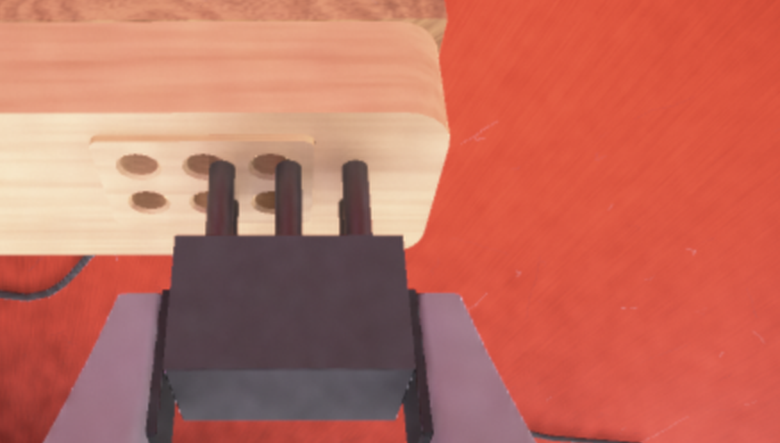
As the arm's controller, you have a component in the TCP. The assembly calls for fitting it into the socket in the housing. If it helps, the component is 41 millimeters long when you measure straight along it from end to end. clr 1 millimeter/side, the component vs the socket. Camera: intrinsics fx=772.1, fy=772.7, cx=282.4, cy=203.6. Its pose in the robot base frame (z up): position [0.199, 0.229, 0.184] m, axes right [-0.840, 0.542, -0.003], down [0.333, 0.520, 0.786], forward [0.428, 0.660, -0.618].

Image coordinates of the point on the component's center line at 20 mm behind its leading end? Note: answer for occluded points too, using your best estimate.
(288, 281)

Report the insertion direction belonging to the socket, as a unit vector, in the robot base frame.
[-0.05, -0.08, -0.99]

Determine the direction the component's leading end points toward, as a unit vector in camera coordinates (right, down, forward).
[0.00, -0.84, 0.53]

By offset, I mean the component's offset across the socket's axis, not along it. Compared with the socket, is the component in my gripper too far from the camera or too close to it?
It's too close to the camera.

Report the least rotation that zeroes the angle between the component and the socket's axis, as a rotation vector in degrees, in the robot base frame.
[0, 0, 0]

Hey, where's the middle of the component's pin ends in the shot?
(288, 186)

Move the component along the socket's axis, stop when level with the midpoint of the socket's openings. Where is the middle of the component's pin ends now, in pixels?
(288, 185)

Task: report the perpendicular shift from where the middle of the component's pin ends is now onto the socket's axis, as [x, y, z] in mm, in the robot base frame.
[12.9, -8.1, 0.0]

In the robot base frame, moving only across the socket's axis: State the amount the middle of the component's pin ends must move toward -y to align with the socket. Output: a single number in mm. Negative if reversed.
8.1

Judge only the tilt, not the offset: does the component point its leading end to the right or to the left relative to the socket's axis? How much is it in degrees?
0°

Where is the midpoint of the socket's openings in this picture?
(207, 185)

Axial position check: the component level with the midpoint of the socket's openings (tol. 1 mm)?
yes

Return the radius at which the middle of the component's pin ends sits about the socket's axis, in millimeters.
15.2
